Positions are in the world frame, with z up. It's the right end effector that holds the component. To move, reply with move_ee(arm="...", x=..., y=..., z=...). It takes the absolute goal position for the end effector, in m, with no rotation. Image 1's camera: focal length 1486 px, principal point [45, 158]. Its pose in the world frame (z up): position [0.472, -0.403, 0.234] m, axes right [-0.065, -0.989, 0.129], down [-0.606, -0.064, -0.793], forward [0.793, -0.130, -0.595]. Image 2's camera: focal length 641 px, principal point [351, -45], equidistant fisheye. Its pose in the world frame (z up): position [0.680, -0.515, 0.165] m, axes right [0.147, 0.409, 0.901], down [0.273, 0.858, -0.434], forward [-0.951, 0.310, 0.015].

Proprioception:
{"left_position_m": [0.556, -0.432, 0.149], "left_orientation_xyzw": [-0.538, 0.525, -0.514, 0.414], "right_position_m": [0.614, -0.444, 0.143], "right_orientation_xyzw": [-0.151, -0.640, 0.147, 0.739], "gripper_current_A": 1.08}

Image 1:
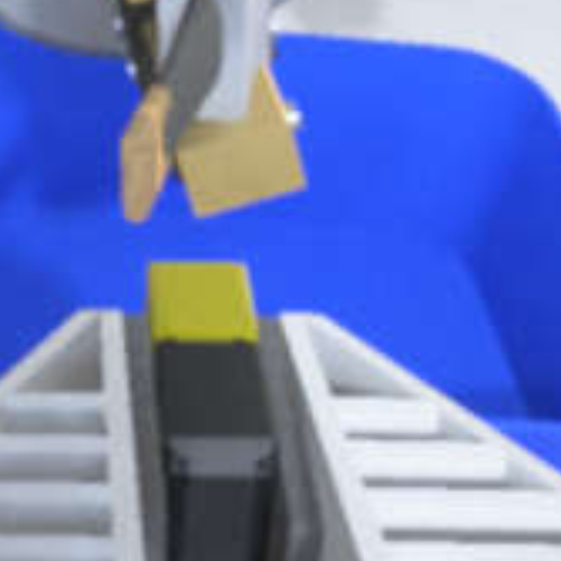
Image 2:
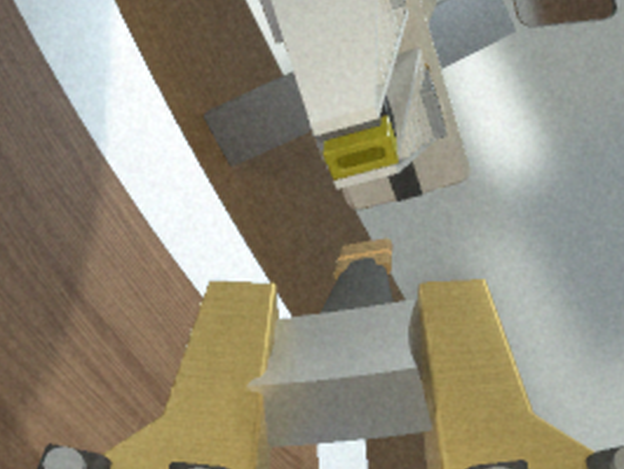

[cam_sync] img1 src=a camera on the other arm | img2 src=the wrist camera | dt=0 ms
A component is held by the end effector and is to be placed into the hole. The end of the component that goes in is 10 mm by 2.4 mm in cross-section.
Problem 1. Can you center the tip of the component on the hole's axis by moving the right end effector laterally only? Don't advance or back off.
move_ee(arm="right", x=0.614, y=-0.448, z=0.144)
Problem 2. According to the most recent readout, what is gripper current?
1.08 A
